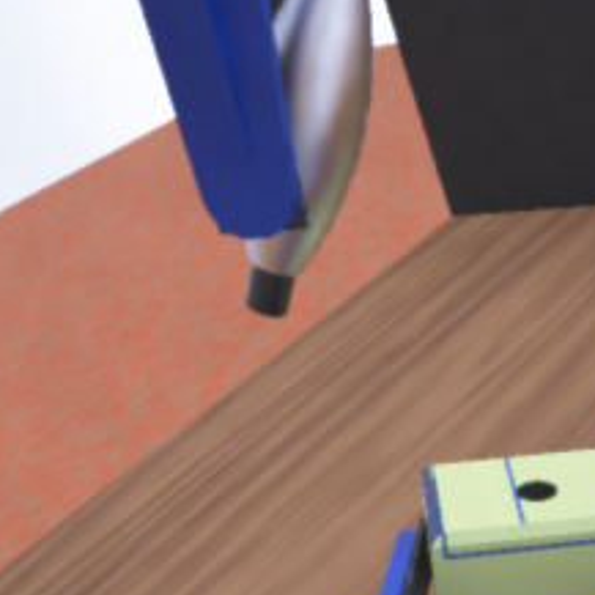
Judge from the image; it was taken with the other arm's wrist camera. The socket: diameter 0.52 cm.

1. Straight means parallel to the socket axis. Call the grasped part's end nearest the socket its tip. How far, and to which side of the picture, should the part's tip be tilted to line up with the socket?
21° to the right

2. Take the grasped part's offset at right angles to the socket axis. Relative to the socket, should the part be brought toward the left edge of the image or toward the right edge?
It should be brought toward the right edge.
